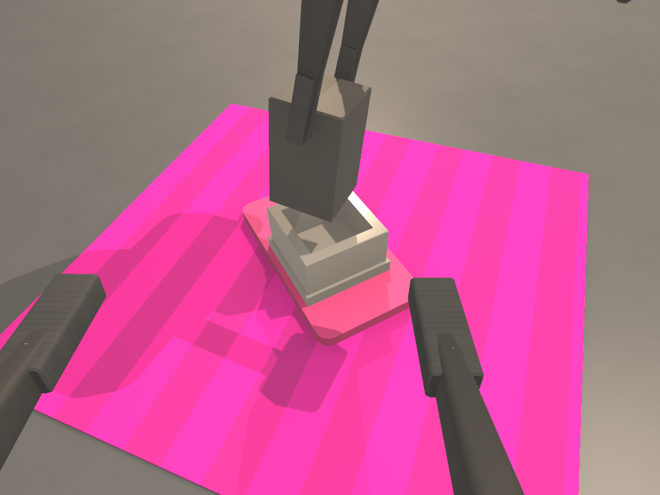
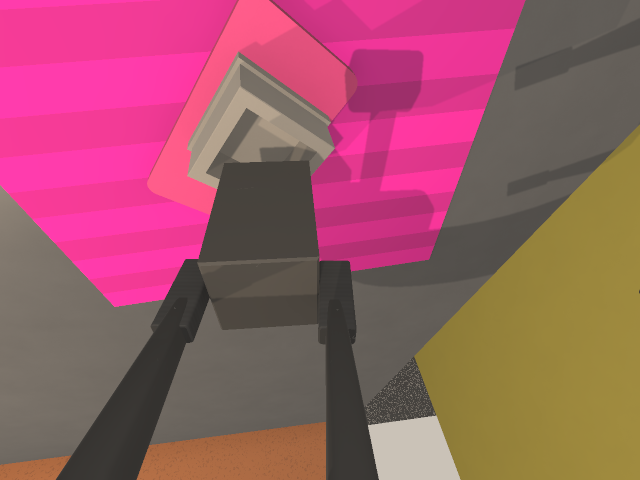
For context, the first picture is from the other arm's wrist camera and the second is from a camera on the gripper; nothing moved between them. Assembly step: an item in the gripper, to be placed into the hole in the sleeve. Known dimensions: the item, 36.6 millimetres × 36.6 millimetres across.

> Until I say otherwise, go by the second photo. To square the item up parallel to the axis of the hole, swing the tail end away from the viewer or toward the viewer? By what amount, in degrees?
away, 4°

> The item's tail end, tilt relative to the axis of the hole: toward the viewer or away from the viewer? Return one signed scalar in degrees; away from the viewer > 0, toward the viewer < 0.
-4

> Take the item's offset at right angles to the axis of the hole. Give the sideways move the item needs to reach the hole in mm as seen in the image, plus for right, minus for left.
-2.8 mm

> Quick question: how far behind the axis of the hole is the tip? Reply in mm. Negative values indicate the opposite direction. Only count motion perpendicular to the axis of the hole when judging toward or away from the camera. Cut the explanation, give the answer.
+5.2

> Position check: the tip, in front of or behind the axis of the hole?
behind

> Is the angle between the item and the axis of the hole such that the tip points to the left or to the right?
right

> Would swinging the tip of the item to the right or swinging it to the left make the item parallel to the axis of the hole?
left
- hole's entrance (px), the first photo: (326, 218)
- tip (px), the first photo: (314, 193)
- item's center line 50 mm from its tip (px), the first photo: (320, 112)
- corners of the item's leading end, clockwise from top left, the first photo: (300, 168), (354, 186), (330, 222), (271, 201)
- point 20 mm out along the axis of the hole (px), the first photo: (324, 193)
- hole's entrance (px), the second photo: (261, 162)
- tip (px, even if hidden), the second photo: (271, 195)
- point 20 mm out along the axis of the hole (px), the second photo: (264, 186)
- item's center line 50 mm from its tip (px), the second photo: (266, 275)
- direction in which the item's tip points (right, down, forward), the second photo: [-0.08, -0.68, 0.73]
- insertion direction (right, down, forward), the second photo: [-0.17, -0.73, 0.66]
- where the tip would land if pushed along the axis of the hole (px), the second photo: (268, 170)
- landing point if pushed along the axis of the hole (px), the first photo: (316, 219)
